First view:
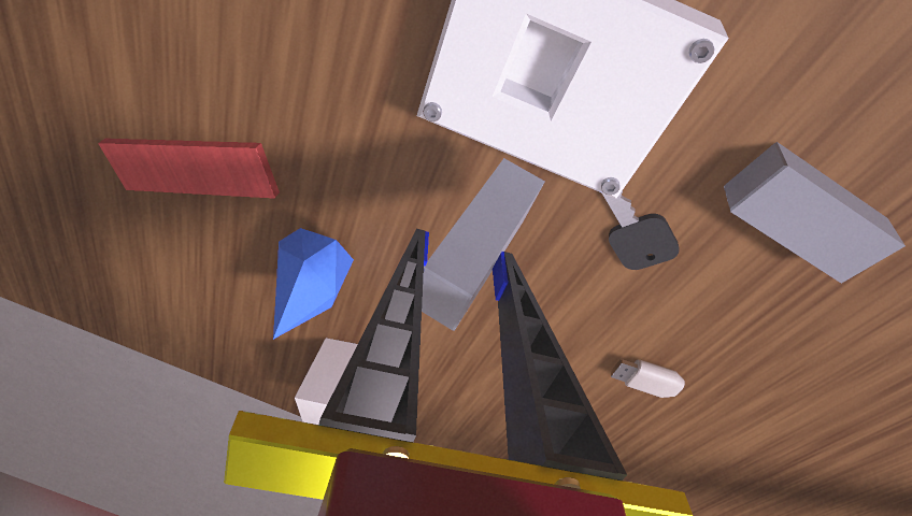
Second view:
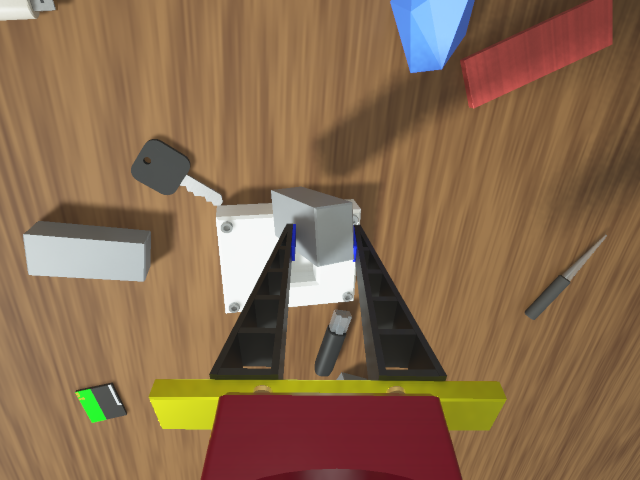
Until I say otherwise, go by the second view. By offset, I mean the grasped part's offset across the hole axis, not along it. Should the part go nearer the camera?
No
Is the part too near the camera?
Yes
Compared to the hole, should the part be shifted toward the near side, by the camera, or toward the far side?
Toward the far side, 42.1 mm.
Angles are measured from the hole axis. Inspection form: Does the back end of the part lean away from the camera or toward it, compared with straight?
The back end leans 8.2° toward the camera.
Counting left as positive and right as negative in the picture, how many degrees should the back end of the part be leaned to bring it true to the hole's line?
15.2°
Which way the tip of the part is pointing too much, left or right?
It points too much to the left.
